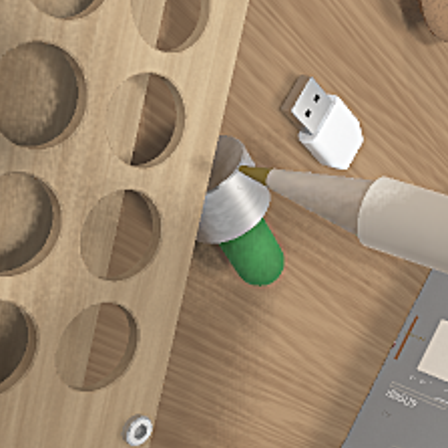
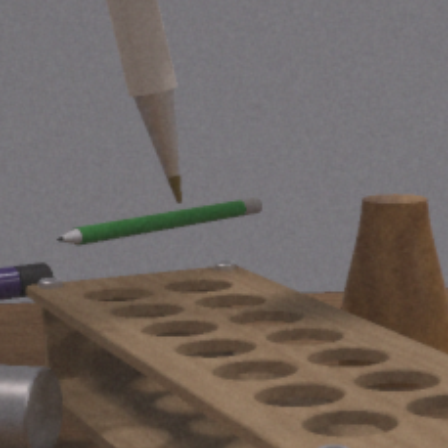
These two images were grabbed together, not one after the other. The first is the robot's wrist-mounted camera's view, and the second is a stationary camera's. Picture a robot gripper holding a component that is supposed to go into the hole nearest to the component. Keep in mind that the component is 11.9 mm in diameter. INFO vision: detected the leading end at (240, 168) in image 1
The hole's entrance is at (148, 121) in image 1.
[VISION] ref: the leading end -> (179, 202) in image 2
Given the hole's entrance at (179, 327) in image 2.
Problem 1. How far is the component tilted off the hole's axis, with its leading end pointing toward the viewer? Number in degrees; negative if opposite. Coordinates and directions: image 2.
-2

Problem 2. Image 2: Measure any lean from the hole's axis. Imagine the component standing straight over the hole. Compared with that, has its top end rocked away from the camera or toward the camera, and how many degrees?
Toward the camera, 2 degrees.

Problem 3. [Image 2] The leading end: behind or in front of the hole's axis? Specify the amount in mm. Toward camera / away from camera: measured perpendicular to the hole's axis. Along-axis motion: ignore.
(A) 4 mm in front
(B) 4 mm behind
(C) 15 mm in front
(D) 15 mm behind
B

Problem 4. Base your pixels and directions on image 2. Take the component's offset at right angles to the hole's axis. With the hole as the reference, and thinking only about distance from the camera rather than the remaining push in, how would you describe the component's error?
Further from the camera than the target

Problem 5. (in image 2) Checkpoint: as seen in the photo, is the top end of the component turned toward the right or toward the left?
left

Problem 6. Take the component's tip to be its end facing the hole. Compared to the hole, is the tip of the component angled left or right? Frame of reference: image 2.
Right.
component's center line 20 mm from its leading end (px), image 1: (334, 198)
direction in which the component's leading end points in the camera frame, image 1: [-0.88, -0.29, 0.38]
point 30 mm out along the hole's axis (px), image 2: (174, 208)
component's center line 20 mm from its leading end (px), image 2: (161, 123)
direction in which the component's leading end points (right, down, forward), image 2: [0.18, 0.94, 0.30]
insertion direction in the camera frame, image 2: [0.00, 0.97, 0.24]
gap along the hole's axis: 31 mm
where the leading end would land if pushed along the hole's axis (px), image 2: (184, 323)
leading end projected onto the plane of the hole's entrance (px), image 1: (133, 137)

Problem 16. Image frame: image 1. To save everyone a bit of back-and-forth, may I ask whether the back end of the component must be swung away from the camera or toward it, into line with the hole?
Toward

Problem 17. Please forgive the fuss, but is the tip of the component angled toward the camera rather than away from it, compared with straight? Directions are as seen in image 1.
Yes

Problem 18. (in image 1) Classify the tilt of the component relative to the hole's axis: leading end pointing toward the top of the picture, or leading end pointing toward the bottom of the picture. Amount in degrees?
up, 1°
